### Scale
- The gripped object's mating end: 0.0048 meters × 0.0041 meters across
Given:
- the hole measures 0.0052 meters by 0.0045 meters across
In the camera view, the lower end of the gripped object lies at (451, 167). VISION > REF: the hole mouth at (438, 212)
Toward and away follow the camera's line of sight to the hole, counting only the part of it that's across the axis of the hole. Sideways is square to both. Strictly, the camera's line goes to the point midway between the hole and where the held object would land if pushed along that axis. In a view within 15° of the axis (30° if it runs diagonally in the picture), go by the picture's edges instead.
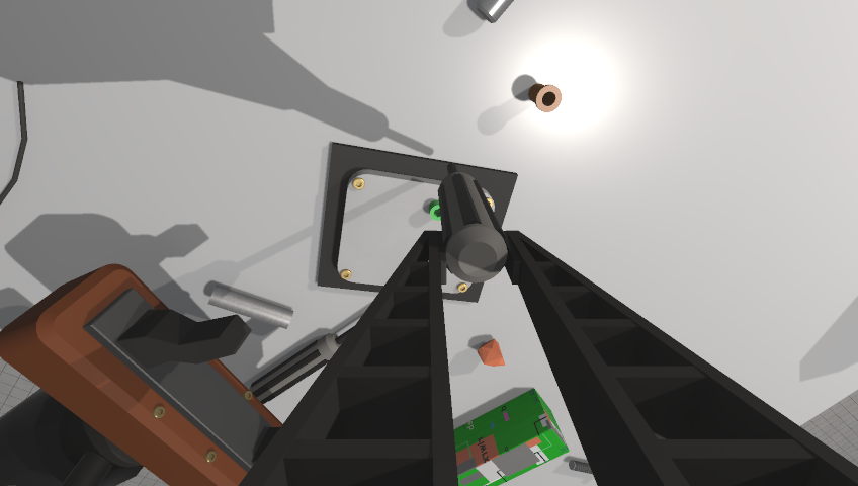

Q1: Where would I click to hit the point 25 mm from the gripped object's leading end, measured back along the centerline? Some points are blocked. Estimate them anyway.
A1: (454, 178)

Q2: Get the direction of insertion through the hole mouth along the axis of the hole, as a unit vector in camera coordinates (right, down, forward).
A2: [-0.11, -0.48, 0.87]

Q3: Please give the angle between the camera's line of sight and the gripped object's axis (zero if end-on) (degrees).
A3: 11 degrees

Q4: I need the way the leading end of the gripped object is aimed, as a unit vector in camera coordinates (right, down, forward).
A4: [0.00, -0.36, 0.93]

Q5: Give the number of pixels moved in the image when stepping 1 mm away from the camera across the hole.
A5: 1.7

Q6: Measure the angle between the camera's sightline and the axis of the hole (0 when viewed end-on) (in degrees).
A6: 26 degrees

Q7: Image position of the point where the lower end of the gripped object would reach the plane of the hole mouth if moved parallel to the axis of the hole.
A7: (451, 167)

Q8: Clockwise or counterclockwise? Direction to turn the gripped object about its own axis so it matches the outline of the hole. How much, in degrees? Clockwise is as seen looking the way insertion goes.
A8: Hard to tell from this view: probably between 16 degrees clockwise and 13 degrees counterclockwise. I'd look again from closer, or from another side.

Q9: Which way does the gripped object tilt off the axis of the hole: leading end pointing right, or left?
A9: Right

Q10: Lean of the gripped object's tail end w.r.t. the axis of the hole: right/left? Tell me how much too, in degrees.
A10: Left, 3 degrees

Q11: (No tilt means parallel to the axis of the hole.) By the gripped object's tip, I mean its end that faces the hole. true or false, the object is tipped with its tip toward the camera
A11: false

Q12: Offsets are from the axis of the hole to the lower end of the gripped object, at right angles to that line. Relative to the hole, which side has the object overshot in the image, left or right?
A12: Right

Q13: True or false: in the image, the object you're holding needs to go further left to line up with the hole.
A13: True

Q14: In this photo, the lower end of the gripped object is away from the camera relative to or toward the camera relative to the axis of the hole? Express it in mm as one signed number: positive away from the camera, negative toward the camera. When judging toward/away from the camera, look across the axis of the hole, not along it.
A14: -20

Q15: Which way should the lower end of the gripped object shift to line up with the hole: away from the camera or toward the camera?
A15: Away
